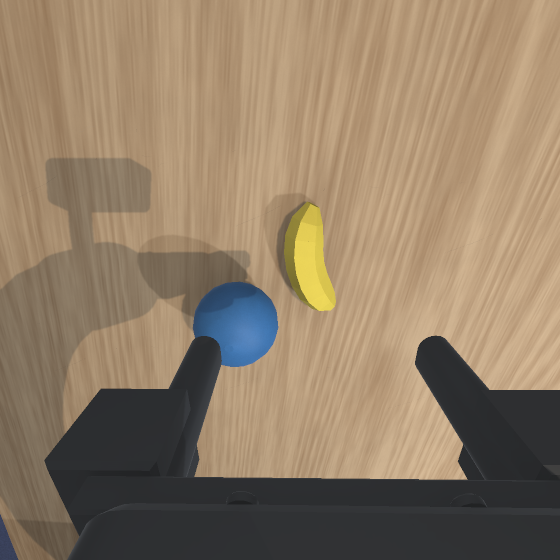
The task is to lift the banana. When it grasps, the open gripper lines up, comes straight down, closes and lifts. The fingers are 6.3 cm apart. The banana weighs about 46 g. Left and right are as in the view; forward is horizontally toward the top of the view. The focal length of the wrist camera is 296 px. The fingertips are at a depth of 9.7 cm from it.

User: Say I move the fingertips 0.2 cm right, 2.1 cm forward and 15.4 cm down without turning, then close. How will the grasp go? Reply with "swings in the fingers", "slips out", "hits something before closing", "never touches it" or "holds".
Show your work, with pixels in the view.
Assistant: Open fingertips: (261, 209) and (342, 208)
Their height above the table: 1.1 cm
Way in: clear.
The fingers overlap it by 1.0 cm from their tips.
They meet a corner or a slope.
That's too steep for friction to hold.
Answer: slips out

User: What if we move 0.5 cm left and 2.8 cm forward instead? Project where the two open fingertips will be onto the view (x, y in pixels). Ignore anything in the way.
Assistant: (196, 274) and (413, 273)

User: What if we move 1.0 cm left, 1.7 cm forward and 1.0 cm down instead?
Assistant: (194, 293) and (382, 292)

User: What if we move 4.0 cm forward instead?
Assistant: (210, 232) and (441, 229)

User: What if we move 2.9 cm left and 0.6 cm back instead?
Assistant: (137, 366) and (324, 366)

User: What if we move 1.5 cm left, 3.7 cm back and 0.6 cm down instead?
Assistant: (195, 420) and (354, 421)

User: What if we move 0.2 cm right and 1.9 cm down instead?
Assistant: (236, 322) and (399, 322)

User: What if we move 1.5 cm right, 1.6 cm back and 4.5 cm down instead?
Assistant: (273, 323) and (403, 323)
